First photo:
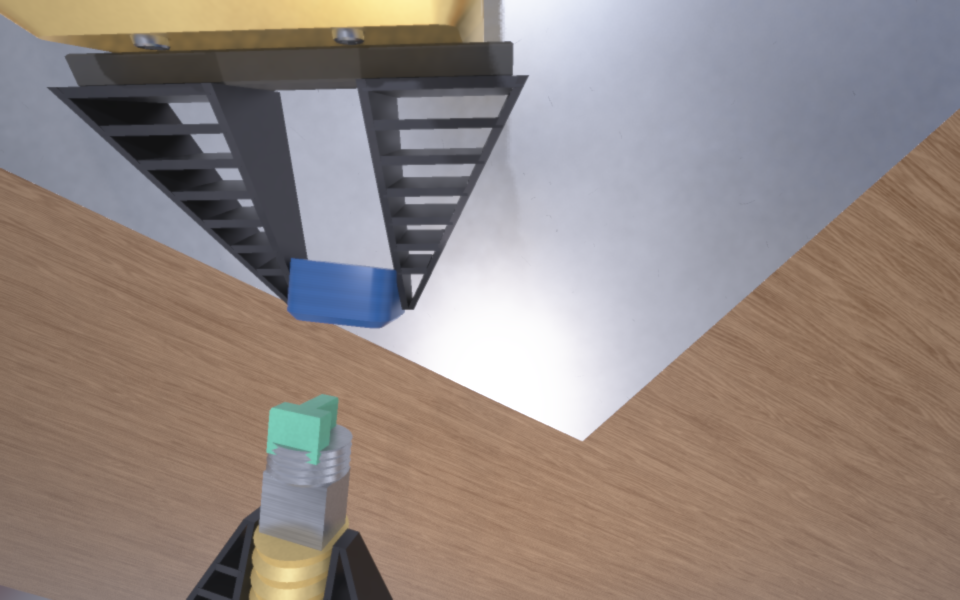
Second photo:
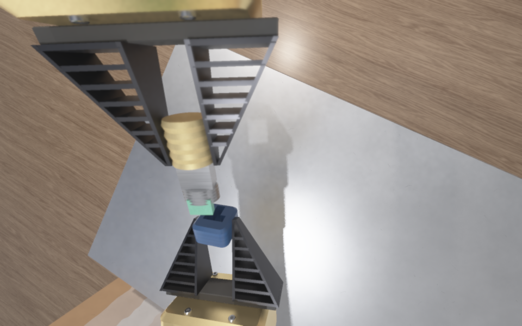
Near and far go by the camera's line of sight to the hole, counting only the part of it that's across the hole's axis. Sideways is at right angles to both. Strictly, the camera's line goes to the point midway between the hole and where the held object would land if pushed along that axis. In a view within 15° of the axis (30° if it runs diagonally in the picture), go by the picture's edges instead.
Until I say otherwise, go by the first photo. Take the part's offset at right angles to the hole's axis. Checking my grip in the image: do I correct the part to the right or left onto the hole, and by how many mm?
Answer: Right, 9 mm
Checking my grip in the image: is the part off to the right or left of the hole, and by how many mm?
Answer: Left, 9 mm
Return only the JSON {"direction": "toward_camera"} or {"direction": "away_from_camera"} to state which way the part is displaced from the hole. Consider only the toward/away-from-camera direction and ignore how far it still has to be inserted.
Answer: {"direction": "toward_camera"}
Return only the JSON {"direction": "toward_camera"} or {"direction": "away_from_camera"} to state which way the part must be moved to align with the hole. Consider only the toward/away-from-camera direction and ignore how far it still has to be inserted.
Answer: {"direction": "away_from_camera"}
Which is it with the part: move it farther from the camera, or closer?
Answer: Move it farther from the camera, 15 mm.
